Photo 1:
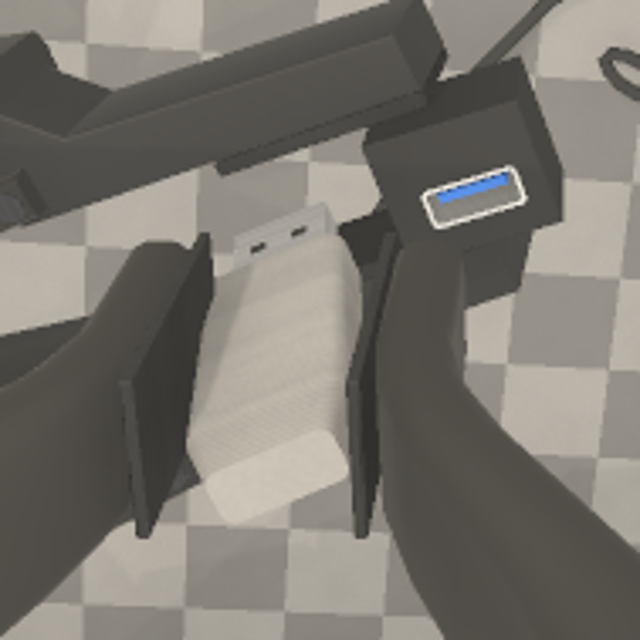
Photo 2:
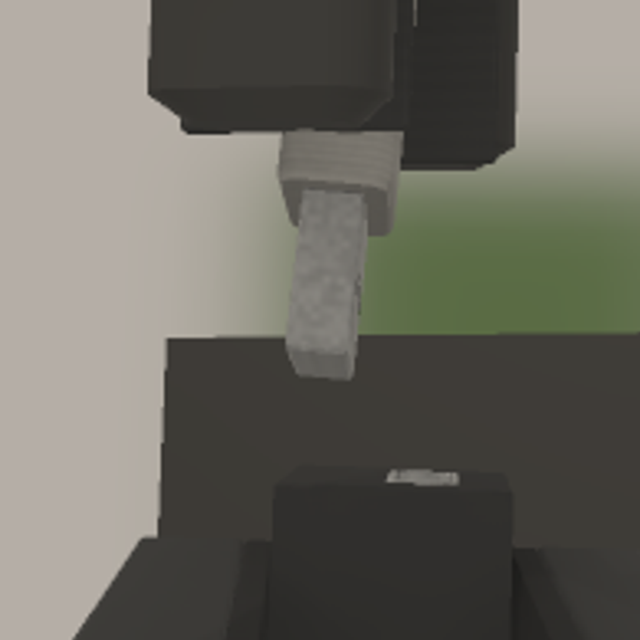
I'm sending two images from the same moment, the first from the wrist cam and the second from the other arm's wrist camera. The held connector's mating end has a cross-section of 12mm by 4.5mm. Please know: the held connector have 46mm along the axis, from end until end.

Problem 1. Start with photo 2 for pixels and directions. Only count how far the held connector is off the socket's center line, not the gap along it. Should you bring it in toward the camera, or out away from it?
Out away from it
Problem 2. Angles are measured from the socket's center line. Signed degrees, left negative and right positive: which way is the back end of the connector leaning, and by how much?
+4°
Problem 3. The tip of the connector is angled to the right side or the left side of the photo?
It is angled to the left side.
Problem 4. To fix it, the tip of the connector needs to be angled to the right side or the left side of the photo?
It needs to be angled to the right side.
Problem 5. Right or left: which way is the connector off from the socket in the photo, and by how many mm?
Left, 8.5 mm
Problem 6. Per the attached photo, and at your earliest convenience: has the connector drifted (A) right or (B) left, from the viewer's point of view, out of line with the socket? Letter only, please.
B
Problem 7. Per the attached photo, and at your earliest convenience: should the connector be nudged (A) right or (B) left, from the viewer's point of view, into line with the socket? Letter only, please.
A
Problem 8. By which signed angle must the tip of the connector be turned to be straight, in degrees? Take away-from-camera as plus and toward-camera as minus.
+10°
